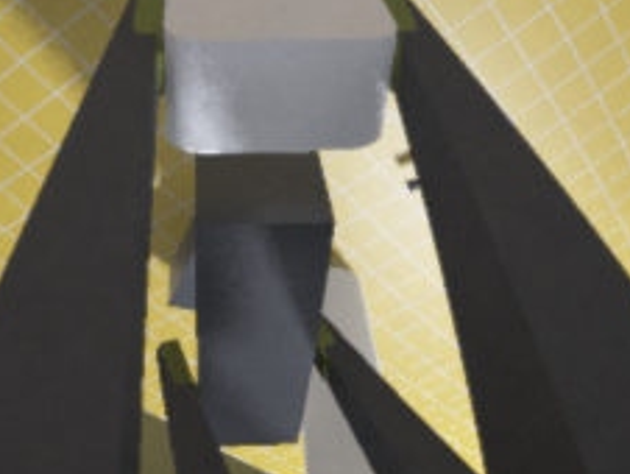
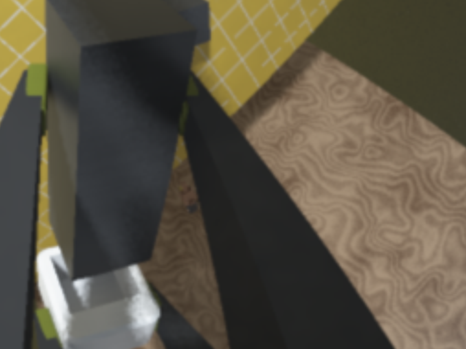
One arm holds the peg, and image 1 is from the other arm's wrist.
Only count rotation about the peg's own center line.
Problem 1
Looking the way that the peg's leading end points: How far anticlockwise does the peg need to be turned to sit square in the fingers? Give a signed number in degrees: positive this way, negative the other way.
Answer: -17
